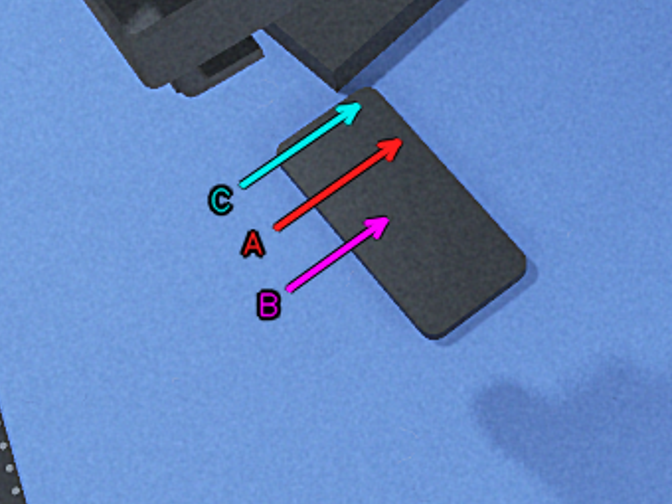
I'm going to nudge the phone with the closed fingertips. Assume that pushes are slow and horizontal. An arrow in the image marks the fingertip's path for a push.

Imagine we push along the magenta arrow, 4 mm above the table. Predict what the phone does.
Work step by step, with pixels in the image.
The push goes from [289, 288] to [384, 220].
In the image, it goes mostly right.
The center of mass is at [399, 209].
The push's line passes through the center of mass.
Pushing right, through the center of mass, slides it with almost no turn.
Answer: It slides along with almost no turn.
